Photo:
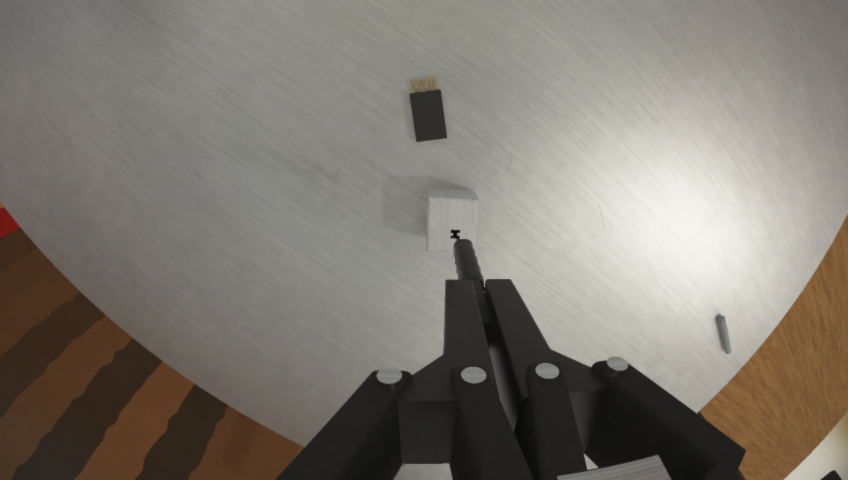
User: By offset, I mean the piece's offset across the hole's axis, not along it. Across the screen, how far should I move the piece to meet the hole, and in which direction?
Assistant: 1.8 mm to the left
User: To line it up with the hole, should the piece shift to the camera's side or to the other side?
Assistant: the other side
